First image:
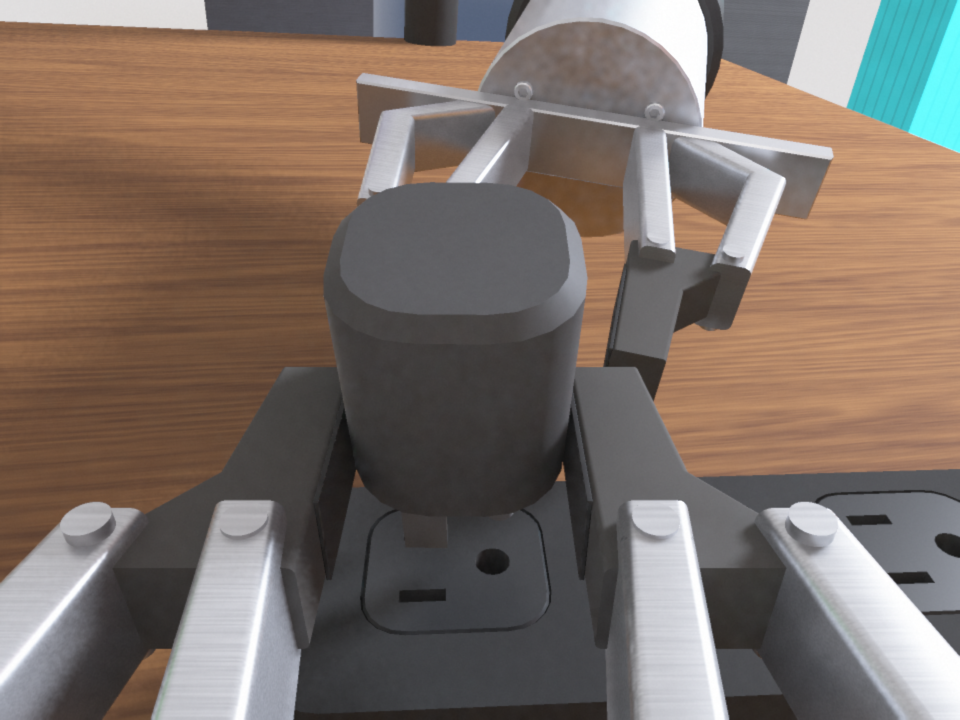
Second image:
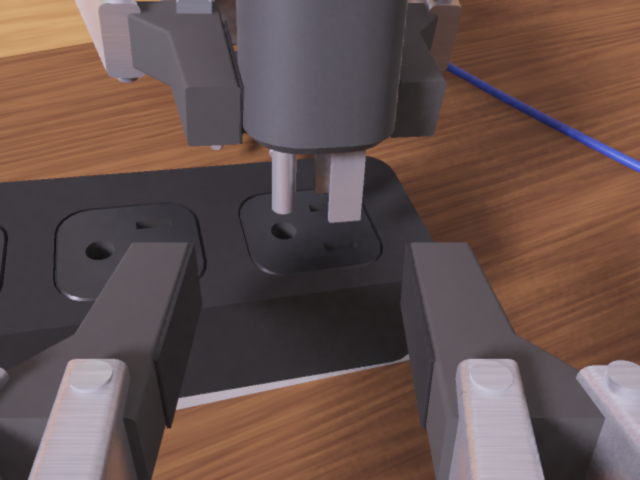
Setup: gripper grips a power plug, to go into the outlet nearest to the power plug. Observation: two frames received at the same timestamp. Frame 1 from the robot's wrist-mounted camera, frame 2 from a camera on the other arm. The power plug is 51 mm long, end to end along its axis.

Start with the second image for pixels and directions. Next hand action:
Swing the power plug's rear end 4° right and 12° to the near side, pivoting on its leading end. Twist it 3° counterclockwise, as seen from its rear end. Move the power plug 3 mm to the far side. Then slide it straight in.

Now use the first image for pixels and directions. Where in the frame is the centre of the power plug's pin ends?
(461, 509)

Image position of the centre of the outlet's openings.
(455, 562)

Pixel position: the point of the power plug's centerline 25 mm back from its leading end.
(459, 402)

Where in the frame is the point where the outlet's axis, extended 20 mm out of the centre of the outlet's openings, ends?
(452, 465)

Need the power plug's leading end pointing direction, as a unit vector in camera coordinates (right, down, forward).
[-0.01, 0.71, 0.71]

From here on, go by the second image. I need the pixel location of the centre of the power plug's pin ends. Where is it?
(311, 208)

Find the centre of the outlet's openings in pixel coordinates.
(309, 227)

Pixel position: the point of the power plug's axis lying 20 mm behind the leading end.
(315, 115)

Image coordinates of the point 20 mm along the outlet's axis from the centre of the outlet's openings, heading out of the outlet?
(318, 152)

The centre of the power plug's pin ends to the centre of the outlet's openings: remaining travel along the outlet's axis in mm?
8 mm

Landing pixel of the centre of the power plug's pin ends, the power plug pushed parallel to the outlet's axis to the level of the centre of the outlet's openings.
(308, 238)

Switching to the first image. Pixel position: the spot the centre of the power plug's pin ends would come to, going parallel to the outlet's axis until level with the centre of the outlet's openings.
(462, 547)
